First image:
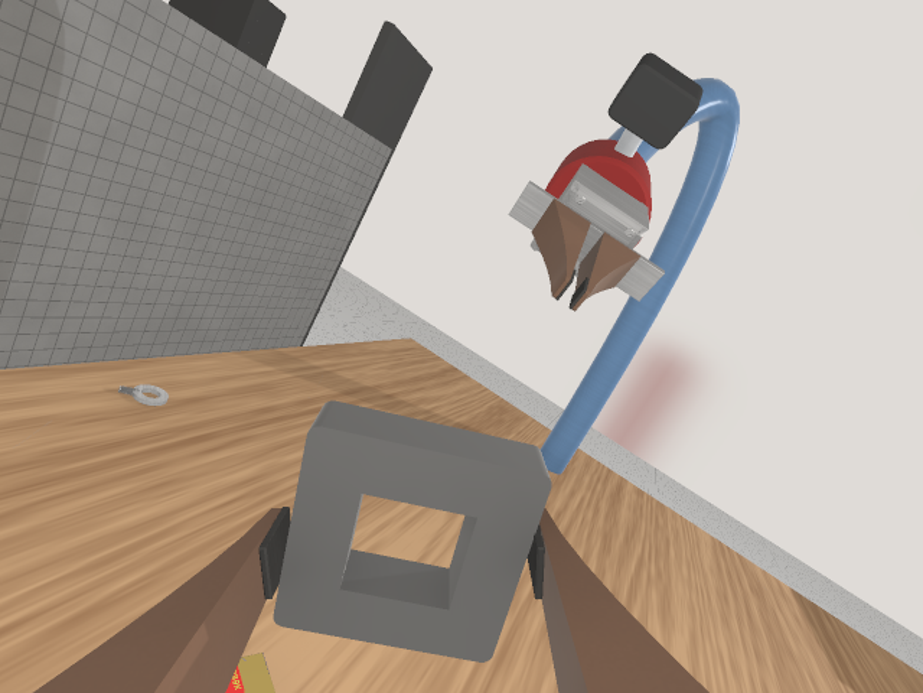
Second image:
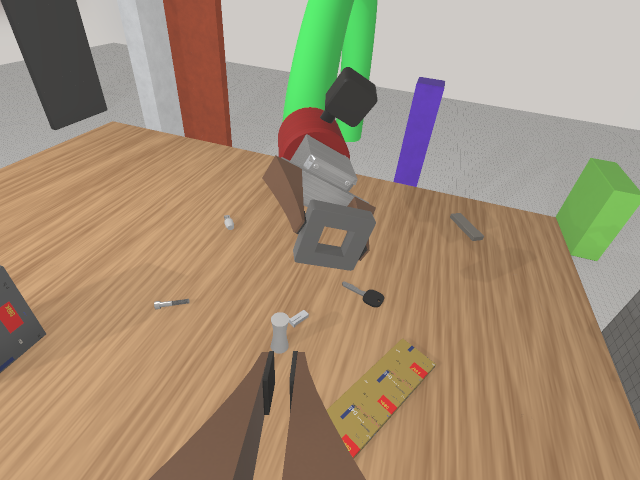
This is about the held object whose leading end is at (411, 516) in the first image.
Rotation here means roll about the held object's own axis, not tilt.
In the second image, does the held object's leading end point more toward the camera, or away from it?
Toward

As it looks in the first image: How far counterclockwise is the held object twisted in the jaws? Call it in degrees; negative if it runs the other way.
-14
